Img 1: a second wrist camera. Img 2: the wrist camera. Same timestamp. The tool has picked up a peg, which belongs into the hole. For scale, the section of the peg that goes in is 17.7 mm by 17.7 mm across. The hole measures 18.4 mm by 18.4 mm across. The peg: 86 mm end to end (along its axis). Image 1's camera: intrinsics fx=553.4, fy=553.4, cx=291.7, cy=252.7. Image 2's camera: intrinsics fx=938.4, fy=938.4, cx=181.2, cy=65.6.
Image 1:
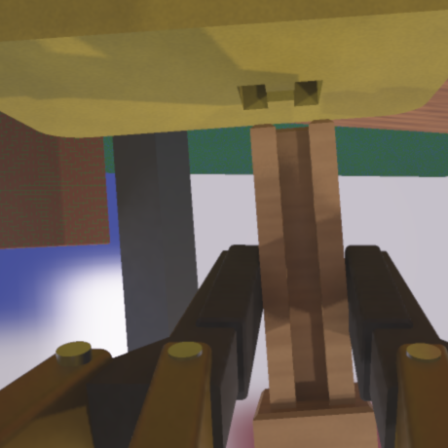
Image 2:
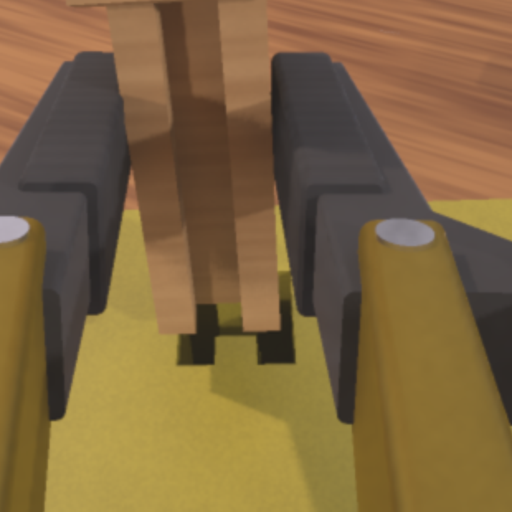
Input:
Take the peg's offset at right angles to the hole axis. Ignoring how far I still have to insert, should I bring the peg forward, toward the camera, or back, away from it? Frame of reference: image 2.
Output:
I should bring it back.

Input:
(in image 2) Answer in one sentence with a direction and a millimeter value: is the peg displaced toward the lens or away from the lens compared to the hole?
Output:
It is displaced 1.4 mm toward the lens.

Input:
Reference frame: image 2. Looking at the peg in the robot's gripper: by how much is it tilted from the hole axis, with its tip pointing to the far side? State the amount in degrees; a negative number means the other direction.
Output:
0.0
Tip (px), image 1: [292, 130]
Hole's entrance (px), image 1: [280, 96]
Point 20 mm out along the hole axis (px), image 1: [287, 183]
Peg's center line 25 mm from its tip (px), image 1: [300, 241]
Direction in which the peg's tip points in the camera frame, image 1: [-0.07, -1.00, 0.02]
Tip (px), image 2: [219, 289]
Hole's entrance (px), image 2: [235, 316]
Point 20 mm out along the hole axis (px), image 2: [228, 229]
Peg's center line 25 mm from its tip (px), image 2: [207, 169]
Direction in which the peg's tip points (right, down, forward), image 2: [0.09, 0.80, 0.59]
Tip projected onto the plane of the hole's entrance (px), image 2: [222, 324]
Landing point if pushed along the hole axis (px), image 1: [289, 93]
